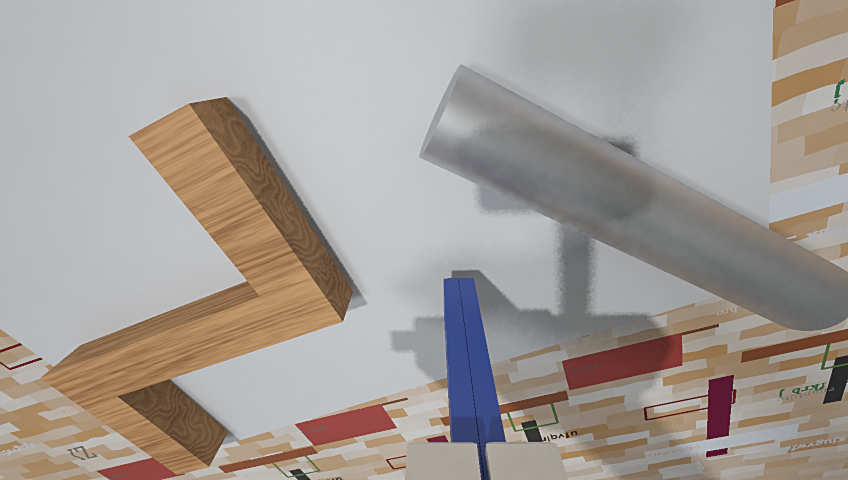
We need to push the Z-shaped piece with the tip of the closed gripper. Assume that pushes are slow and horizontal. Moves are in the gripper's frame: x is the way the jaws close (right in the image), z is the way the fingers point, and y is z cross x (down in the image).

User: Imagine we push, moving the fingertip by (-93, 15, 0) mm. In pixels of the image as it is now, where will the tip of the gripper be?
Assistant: (264, 319)

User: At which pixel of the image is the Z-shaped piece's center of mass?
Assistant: (195, 334)

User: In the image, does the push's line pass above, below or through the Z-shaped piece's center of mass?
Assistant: Through it

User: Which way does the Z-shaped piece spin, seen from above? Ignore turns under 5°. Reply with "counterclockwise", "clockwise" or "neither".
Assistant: neither

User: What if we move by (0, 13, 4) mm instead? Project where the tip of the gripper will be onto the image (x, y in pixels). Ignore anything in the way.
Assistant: (456, 306)

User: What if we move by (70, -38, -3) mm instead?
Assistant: (641, 210)

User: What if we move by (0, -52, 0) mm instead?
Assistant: (459, 178)

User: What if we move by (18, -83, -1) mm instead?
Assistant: (514, 87)
